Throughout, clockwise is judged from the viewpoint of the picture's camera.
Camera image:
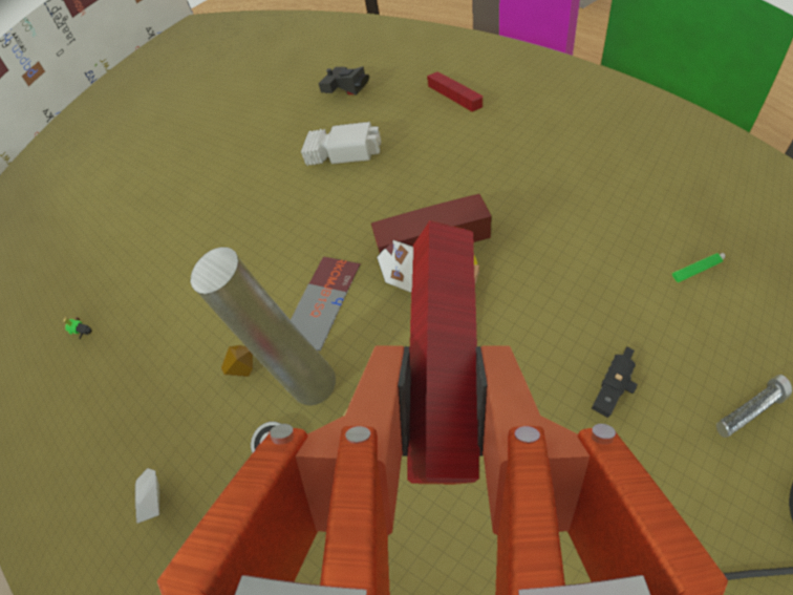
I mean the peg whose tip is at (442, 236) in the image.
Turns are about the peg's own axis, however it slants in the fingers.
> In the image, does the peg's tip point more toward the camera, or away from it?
away

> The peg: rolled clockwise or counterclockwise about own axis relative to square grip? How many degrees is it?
clockwise, 22.9°
